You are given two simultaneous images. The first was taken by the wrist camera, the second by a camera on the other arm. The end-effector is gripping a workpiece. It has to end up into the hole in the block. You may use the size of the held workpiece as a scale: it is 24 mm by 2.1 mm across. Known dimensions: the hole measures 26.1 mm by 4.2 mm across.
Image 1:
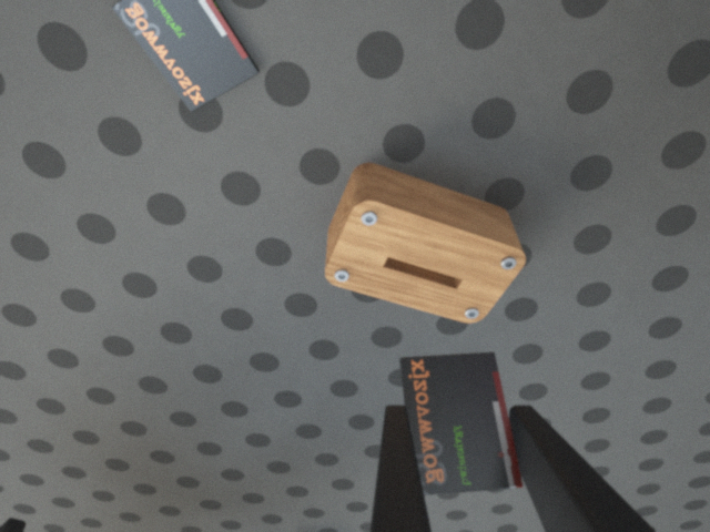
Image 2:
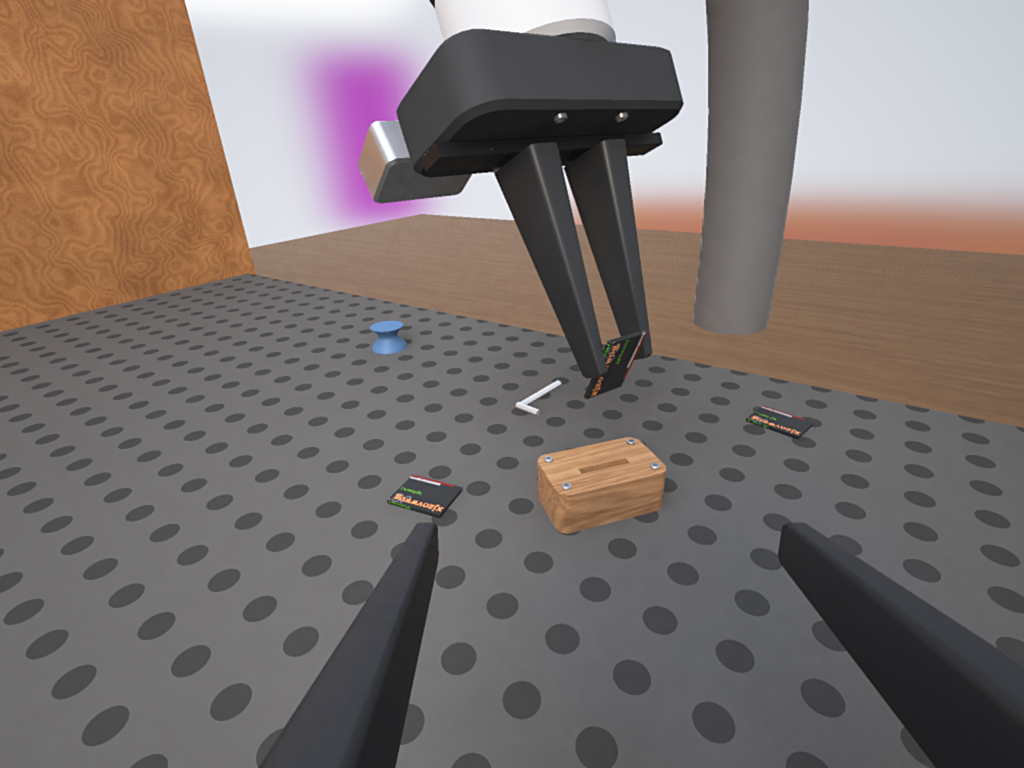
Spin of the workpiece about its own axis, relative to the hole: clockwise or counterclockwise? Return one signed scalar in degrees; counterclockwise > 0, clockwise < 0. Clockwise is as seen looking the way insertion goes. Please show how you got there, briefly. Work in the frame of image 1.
Across its leading end, its midline runs from [399, 358] to [493, 353]
Matched to the hole, that would run from [404, 352] to [486, 359]
So it's rolled about 21° counterclockwise
So: 21
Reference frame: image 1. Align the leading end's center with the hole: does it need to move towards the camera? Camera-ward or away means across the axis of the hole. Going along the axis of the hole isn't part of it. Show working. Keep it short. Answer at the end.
Image 1: leading end at [446, 355], hole at [423, 273]
Image 2: leading end at [602, 391], hole at [604, 465]
Let g be the gap along the axis, d the offset away from image 1's camera, and s the offset to the right in image 1
s ≈ 2.9 mm
In image 1 it looks 21.5 mm out along the axis: 0.65 g + 0.76 d - 0.01 s = 21.5
In image 2 it looks 34.1 mm out along the axis: 0.82 g - 0.28 d + 0.5 s = 34.1
Solving: g = 38.3 mm, d = -4.4 mm
So: No
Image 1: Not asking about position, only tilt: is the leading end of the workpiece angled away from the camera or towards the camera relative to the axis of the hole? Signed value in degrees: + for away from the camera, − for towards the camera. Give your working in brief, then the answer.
If it were straight, the workpiece would be seen about 50° from end-on
It's seen about 70° from end-on
Its rear end leans 70 - 50 = 20° away from the camera, so its leading end points towards the camera
So: -20
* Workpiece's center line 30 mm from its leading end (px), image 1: [467, 482]
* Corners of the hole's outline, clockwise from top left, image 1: [387, 256], [463, 279], [456, 289], [382, 266]
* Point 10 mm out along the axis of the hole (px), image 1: [426, 294]
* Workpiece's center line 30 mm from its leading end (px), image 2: [626, 340]
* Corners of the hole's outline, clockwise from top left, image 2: [577, 468], [625, 458], [629, 462], [581, 473]
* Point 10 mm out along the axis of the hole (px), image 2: [605, 448]
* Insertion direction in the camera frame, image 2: [0.04, 0.89, 0.45]
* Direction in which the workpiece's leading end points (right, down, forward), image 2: [-0.23, 0.75, 0.62]
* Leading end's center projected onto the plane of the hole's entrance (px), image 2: [599, 460]
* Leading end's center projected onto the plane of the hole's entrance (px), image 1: [430, 261]
